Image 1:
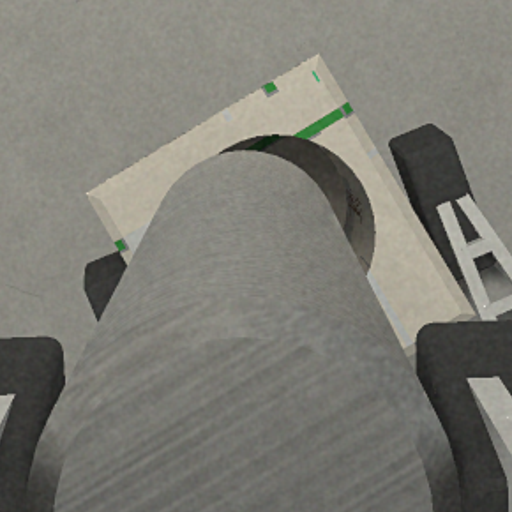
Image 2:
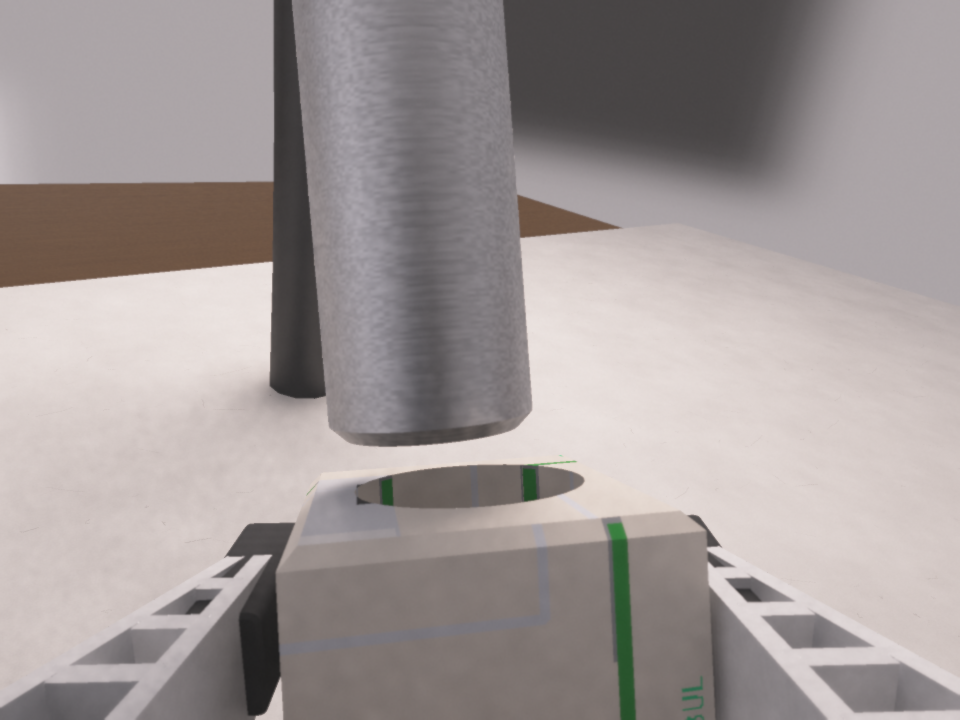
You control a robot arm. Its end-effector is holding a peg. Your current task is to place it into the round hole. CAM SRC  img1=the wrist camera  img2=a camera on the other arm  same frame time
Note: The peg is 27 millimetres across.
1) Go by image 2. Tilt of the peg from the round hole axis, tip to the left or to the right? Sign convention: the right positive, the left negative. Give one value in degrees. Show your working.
Tip at (432, 430)
50 mm back along its center line: (402, 50)
If it were straight, that would be at (414, 55)
The difference has a component of 11.1 px to the left
At about 7.62 px/mm, that's 11.1 / 7.62 = 1.5 mm
Its back end leans asin(1.5 / 50) = 2° that way, so its tip points to the right
Answer: 2
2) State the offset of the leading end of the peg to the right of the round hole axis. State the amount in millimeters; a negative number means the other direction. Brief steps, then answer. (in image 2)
Tip at (432, 430), round hole at (470, 482)
Gap along the axis ≈ 7.0 mm
Pushed straight in, it lands at (435, 482)
Its miss has a component of 34.5 px to the left
Scale that way ≈ 7.56 px/mm
Offset = 34.5 / 7.56 = 4.6 mm
Answer: -4.6
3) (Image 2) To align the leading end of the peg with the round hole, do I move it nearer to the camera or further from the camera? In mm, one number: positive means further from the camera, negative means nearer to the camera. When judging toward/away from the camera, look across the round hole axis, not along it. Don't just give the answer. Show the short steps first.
Tip at (432, 430), round hole at (470, 482)
Gap along the axis ≈ 7.0 mm
Pushed straight in, it lands at (435, 482)
Its miss has a component of 2.1 px further from the camera
Scale that way ≈ 1.37 px/mm
Offset = 2.1 / 1.37 = 1.5 mm
Answer: -1.5
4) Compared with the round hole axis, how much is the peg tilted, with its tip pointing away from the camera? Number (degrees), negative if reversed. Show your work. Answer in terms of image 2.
If it were straight, the peg would be seen about 84° from end-on
It's seen about 82° from end-on
Its back end leans 84 - 82 = 2° nearer to the camera, so its tip points further from the camera
Answer: 2
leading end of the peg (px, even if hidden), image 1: (244, 242)
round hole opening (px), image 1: (276, 234)
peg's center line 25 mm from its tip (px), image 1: (244, 274)
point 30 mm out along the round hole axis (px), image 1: (284, 259)
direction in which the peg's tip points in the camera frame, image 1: [0.00, 0.01, 1.00]
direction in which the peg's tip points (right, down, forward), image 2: [0.08, 1.00, 0.04]
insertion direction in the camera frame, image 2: [0.05, 1.00, 0.01]
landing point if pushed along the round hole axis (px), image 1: (244, 236)
